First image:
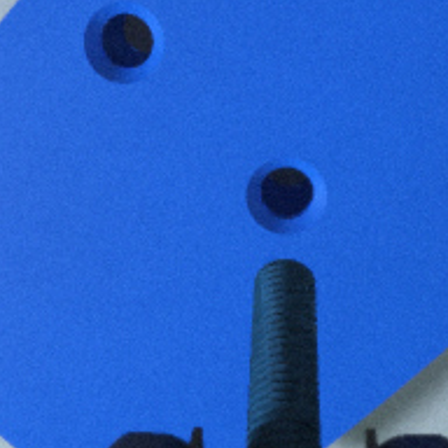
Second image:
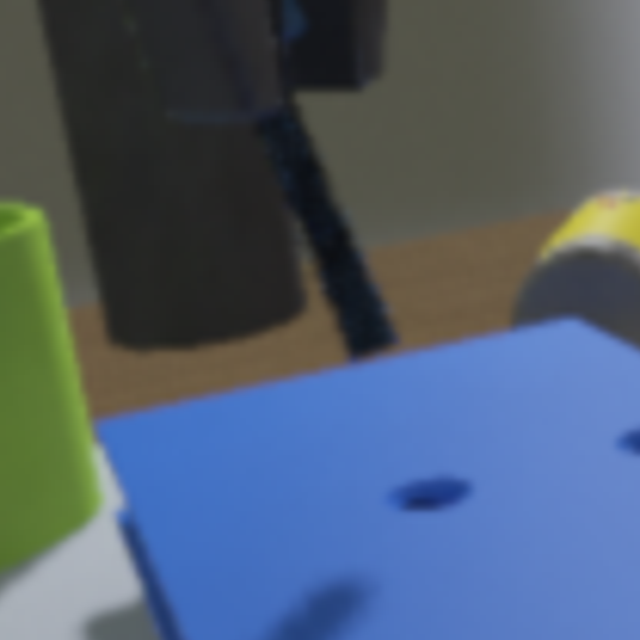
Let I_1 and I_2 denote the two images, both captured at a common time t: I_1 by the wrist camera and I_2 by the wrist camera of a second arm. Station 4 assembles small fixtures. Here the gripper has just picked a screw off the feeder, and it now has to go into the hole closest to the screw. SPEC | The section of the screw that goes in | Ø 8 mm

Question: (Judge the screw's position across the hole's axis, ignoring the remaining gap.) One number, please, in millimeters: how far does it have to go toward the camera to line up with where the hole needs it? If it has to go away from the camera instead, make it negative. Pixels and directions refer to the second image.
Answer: +2 mm
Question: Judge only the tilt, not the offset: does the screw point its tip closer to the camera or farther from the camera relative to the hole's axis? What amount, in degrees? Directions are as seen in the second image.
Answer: 7.6 degrees closer
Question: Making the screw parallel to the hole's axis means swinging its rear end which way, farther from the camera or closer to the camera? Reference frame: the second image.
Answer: closer
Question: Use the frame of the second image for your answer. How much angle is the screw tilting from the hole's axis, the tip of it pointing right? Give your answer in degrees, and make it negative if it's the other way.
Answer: 13.8
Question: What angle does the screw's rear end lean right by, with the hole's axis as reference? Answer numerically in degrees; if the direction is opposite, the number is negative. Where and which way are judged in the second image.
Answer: -13.8
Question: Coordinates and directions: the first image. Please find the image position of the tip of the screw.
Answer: [284, 281]
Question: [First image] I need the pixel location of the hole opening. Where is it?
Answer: [286, 196]
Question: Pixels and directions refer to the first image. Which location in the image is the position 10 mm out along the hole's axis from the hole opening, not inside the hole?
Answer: [284, 219]
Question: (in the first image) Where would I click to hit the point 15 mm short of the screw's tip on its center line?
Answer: [284, 365]
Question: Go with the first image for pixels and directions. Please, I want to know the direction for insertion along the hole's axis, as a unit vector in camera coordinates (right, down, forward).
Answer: [0.00, -0.24, 0.97]
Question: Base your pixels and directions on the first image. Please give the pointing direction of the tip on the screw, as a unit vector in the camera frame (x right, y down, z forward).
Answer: [-0.02, -0.49, 0.87]
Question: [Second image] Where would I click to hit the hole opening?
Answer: [429, 494]
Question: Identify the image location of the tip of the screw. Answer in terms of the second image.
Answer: [374, 351]
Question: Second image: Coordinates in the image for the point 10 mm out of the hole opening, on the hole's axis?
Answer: [419, 422]
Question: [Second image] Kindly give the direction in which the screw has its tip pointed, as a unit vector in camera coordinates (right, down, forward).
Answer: [0.38, 0.91, 0.19]
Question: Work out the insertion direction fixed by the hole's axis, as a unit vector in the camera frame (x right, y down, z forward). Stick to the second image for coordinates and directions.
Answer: [0.14, 0.94, 0.32]
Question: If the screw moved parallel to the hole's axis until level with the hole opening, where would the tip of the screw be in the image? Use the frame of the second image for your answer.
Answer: [396, 493]
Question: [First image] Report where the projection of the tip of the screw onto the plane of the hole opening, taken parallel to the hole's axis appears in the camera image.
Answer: [288, 227]
